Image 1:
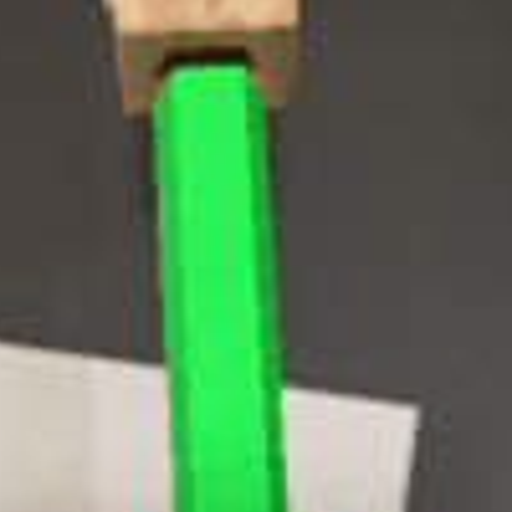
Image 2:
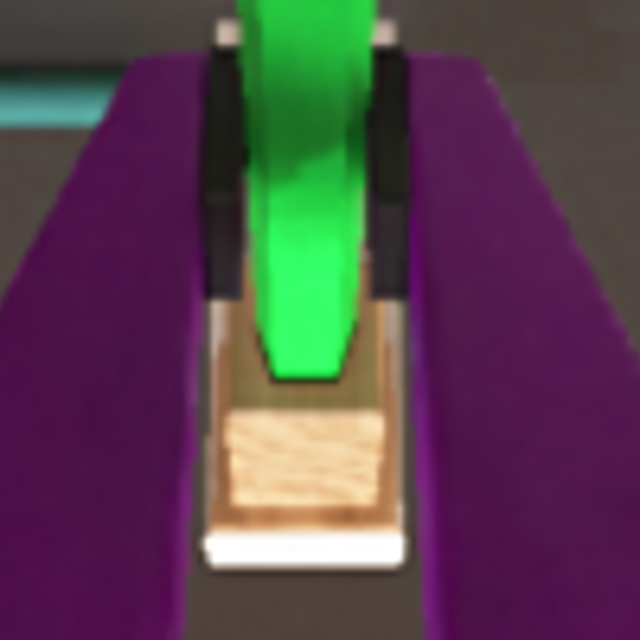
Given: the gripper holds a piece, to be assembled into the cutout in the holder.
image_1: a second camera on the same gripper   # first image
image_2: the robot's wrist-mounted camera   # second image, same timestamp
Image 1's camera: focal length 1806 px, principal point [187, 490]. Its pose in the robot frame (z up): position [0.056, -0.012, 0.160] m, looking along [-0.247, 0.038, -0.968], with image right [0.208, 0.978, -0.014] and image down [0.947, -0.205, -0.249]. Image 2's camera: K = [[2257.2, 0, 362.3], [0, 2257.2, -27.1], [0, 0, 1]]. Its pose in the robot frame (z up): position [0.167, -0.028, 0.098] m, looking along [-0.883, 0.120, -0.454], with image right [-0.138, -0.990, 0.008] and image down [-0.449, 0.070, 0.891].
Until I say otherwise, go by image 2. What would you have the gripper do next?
It's lined up and straight, so push it straight in.
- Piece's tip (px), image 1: [207, 88]
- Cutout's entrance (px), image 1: [207, 72]
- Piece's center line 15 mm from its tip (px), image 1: [218, 286]
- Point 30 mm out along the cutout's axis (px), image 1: [229, 477]
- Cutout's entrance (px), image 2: [305, 338]
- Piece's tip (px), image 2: [305, 333]
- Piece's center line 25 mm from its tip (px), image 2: [305, 221]
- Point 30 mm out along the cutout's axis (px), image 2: [305, 201]
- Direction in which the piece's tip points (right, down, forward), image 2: [-0.02, 0.45, 0.89]
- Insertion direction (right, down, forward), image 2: [-0.02, 0.45, 0.89]
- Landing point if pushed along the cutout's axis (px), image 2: [305, 338]
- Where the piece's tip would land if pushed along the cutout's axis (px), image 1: [207, 71]
